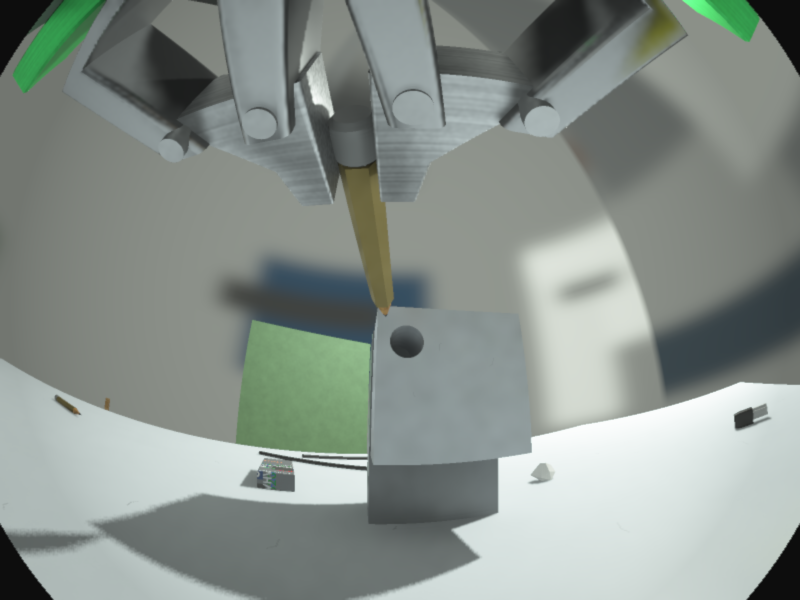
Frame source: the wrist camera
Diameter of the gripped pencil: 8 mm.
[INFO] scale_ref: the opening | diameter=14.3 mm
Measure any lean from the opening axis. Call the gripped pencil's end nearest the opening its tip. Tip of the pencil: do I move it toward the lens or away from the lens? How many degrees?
Toward the lens, 5°

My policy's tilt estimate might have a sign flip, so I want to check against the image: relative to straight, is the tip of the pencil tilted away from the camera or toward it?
The tip is tilted away from the camera.

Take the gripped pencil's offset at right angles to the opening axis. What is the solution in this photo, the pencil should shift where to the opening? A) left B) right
B

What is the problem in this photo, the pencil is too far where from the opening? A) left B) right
A

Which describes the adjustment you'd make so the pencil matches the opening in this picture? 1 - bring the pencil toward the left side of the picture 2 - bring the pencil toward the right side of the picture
2

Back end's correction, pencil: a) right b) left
a

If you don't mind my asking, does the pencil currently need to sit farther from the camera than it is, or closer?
closer

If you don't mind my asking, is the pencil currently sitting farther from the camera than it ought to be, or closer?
farther
